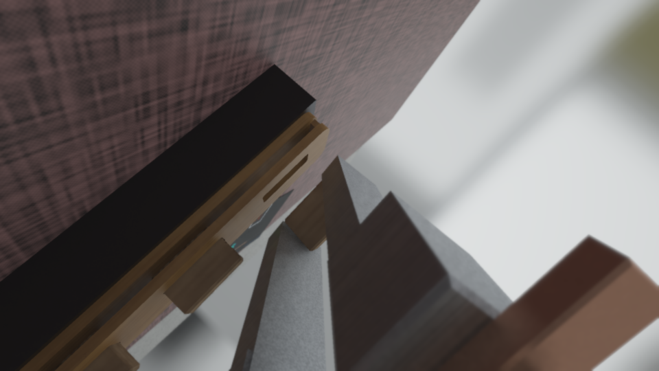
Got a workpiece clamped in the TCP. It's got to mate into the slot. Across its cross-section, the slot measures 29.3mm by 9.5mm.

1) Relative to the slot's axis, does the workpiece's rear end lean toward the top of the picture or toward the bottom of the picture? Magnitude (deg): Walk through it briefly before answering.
Leading end at [306, 199]
10 mm back along its center line: [320, 214]
If it were straight, that would be at [321, 213]
The difference has a component of 2.1 px toward the bottom of the picture
At about 2.13 px/mm, that's 2.1 / 2.13 = 1.0 mm
Its rear end leans asin(1.0 / 10) = 6° that way, so its leading end points toward the top of the picture
Answer: down, 6 deg
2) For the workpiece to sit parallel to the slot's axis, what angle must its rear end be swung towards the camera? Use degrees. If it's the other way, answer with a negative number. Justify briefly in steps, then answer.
If it were straight, the workpiece would be seen about 82° from end-on
It's seen about 76° from end-on
Its rear end leans 82 - 76 = 6° nearer to the camera, so its leading end points further from the camera
Answer: -6
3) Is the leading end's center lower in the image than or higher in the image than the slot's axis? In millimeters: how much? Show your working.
Leading end at [306, 199], slot at [286, 177]
Gap along the axis ≈ 12.6 mm
Pushed straight in, it lands at [287, 181]
Its miss has a component of 2.3 px toward the bottom of the picture
Scale that way ≈ 2.14 px/mm
Offset = 2.3 / 2.14 = 1.1 mm
Answer: lower, 1.1 mm
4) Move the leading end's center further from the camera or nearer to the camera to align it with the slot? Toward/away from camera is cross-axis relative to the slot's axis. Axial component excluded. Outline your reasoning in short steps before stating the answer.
Leading end at [306, 199], slot at [286, 177]
Gap along the axis ≈ 12.6 mm
Pushed straight in, it lands at [287, 181]
Its miss has a component of 3.2 px further from the camera
Scale that way ≈ 0.48 px/mm
Offset = 3.2 / 0.48 = 6.7 mm
Answer: nearer
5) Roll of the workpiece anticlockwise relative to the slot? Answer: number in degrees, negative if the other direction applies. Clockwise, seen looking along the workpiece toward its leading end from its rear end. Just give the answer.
+30
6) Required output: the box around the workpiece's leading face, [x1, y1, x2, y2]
[284, 179, 327, 219]
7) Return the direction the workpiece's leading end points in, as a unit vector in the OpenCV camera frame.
[-0.67, -0.71, 0.22]
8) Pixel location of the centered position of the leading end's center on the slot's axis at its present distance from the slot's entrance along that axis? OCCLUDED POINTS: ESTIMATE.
[306, 196]
